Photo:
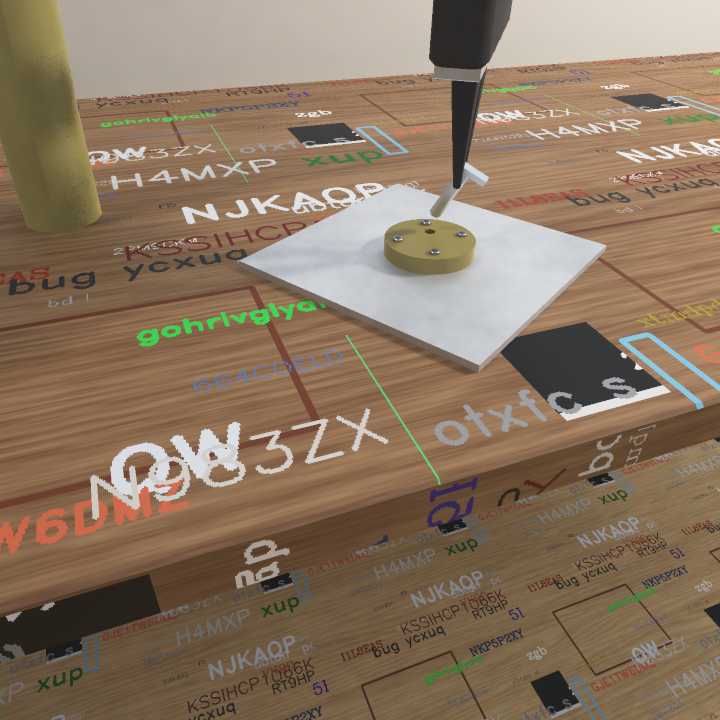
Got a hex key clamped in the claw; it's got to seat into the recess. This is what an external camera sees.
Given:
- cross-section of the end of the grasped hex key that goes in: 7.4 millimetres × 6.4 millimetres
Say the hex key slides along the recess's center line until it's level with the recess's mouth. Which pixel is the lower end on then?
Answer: (432, 229)

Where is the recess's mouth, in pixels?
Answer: (430, 231)

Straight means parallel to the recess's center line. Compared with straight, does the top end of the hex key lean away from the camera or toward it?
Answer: toward

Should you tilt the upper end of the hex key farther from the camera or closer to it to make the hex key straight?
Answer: farther

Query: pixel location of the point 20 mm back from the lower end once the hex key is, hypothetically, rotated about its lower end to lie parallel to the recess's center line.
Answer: (437, 183)

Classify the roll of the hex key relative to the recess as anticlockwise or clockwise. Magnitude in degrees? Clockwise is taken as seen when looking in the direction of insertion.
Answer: Hard to tell from this view: somewhere between 3.0 degrees clockwise and 37.0 degrees anticlockwise. I'd look again from closer, or from another side.

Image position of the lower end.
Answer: (434, 214)

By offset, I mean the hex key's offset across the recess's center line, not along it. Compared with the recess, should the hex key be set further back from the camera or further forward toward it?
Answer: Further forward

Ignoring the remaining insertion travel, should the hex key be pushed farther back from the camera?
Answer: No.

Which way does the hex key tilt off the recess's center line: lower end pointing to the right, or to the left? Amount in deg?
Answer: 26.4 degrees left

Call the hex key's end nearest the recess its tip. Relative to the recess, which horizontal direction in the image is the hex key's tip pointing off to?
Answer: Left
